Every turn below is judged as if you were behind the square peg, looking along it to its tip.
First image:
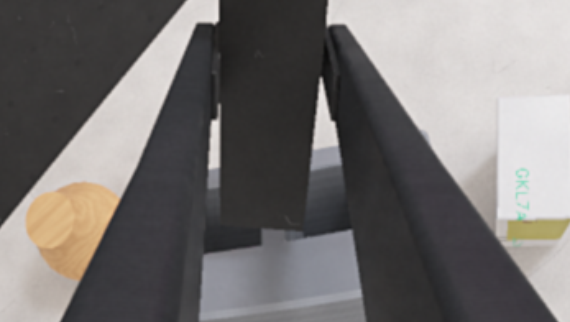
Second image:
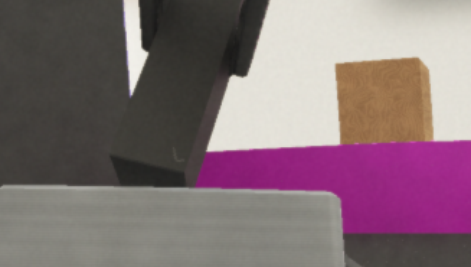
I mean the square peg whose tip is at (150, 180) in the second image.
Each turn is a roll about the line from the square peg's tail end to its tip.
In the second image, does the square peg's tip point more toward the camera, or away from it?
Toward

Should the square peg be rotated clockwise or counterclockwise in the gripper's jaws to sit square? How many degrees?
Counterclockwise, 5°
